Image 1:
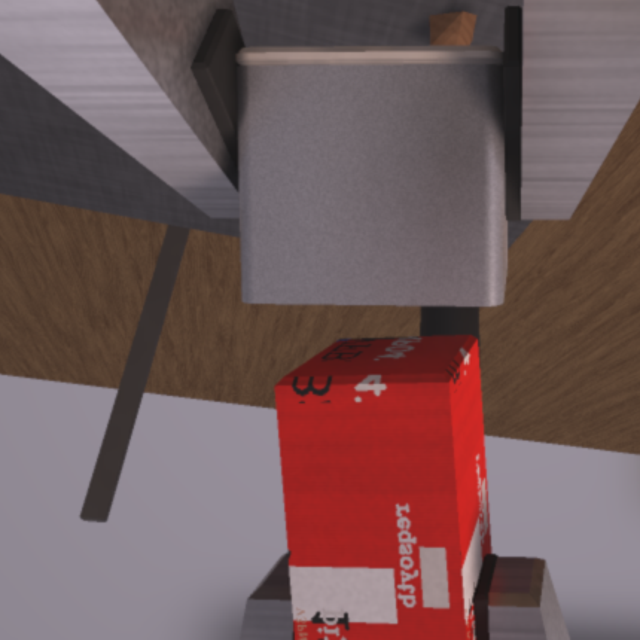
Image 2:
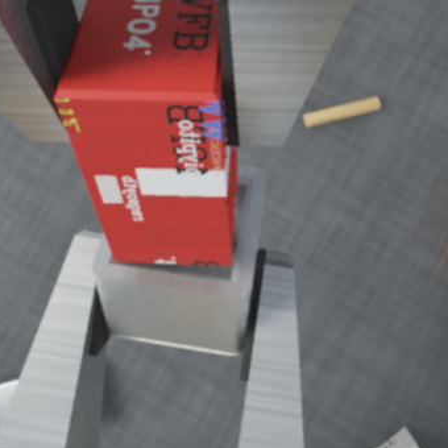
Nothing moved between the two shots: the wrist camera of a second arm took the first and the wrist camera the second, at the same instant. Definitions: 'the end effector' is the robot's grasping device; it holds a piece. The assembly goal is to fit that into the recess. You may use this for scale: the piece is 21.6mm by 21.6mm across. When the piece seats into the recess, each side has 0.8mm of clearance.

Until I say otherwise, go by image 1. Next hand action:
Tilt the piece's rear end 4° left and 2° farther from the camera, pivoting on its tip. Roll it 6° clockwise, as seen from its rear end. Move the piece 1.0 mm right and 5.0 mm farther from the camera. Then push it straight in.
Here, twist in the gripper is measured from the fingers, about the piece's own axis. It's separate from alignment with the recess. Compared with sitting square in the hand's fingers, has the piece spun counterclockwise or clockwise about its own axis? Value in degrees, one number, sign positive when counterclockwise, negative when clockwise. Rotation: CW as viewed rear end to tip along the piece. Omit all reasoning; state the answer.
0
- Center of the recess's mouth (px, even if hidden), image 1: [391, 281]
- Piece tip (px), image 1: [385, 354]
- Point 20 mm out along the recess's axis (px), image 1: [393, 421]
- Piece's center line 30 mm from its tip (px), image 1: [401, 572]
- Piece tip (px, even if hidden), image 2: [179, 215]
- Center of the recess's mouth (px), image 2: [185, 218]
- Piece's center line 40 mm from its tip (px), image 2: [153, 69]
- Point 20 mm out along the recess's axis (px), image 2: [183, 160]
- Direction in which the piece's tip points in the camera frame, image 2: [0.03, 0.65, 0.76]
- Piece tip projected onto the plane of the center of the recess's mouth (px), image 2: [180, 238]
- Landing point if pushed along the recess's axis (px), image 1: [384, 288]
